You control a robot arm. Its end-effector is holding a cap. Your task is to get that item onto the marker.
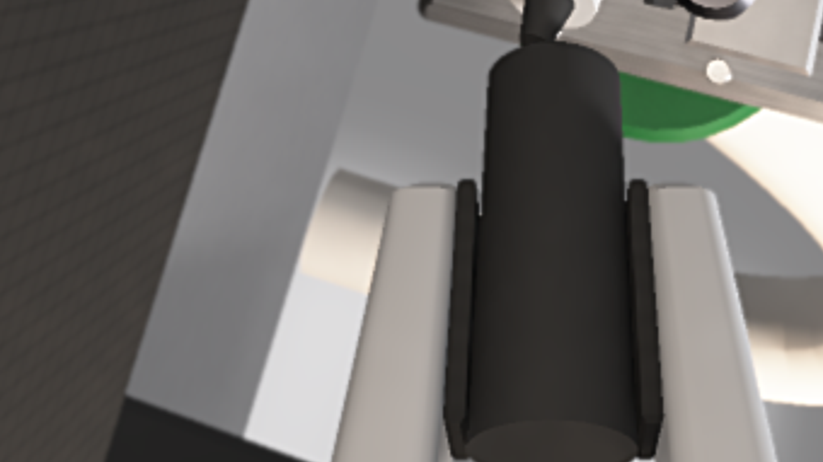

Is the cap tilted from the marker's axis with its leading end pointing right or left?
left
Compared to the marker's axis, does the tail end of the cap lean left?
no
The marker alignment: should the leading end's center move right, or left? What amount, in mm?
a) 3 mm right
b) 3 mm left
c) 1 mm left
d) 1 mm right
b
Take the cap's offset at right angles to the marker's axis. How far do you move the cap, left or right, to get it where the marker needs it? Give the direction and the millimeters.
3 mm left
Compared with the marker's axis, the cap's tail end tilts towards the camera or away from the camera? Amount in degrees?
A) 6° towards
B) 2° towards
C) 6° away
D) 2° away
A
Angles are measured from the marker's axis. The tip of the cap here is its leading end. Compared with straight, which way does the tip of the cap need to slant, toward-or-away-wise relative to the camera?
Toward the camera
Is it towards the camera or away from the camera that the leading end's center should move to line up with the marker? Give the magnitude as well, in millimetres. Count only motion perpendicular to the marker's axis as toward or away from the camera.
2 mm towards
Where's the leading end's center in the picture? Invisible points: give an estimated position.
(553, 78)
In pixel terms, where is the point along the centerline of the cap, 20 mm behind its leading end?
(552, 288)
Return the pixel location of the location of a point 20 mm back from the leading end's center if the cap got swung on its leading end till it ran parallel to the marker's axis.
(485, 282)
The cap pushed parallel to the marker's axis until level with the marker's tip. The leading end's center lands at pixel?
(559, 62)
